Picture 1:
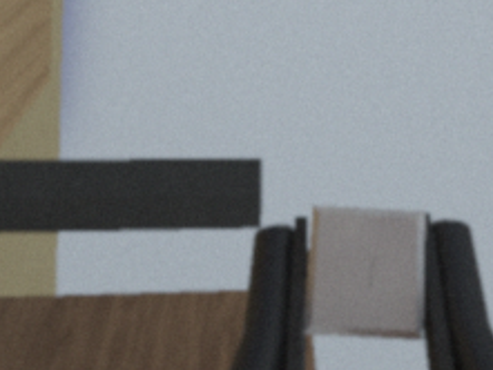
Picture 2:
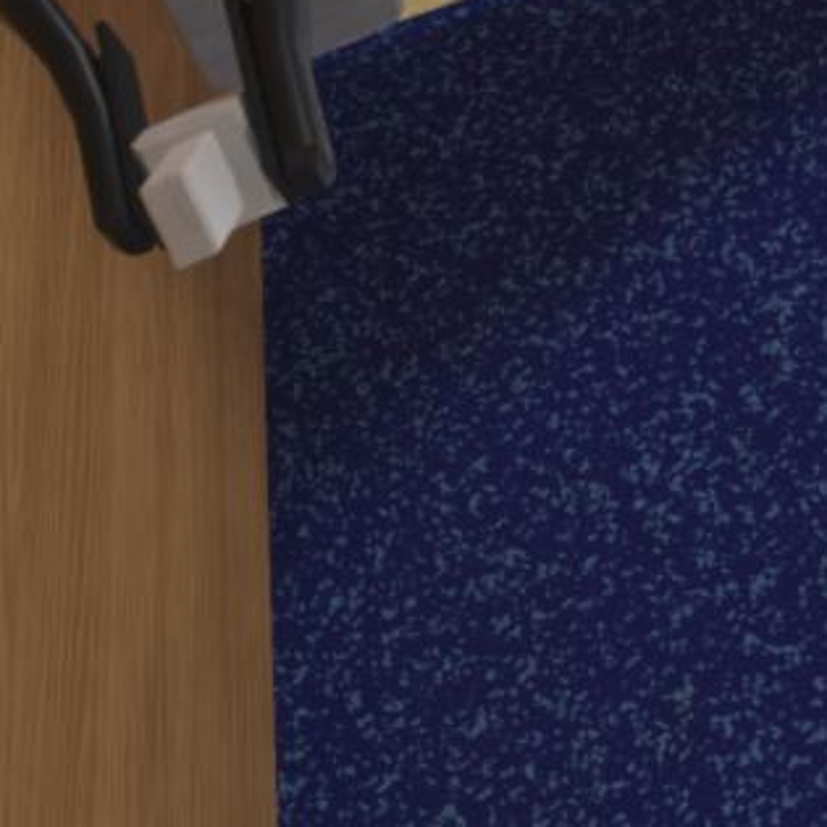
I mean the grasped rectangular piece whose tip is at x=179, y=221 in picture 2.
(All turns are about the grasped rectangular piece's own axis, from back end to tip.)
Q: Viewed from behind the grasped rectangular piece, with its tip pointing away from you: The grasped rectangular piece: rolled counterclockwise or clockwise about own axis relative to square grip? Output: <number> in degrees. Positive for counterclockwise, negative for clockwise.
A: -4.3
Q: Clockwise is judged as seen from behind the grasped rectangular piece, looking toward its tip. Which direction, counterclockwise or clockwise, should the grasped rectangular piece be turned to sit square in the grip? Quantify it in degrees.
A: counterclockwise, 4.3°
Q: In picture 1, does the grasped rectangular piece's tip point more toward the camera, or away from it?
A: away
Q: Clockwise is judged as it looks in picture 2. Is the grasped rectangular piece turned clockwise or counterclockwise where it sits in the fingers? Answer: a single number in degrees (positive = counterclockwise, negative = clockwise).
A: +4.3
